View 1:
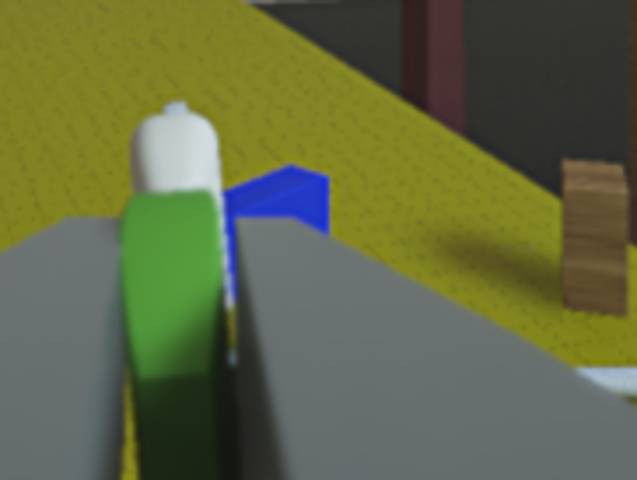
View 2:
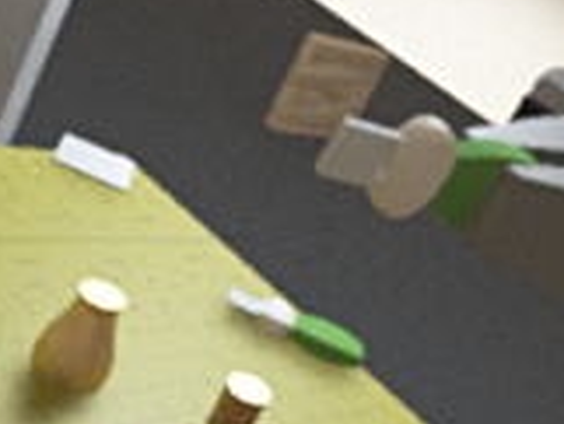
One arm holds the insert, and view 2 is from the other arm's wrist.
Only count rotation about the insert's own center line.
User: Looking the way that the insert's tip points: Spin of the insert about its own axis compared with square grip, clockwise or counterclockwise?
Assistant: counterclockwise
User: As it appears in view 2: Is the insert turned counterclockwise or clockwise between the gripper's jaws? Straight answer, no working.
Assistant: clockwise
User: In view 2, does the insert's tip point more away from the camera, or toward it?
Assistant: toward
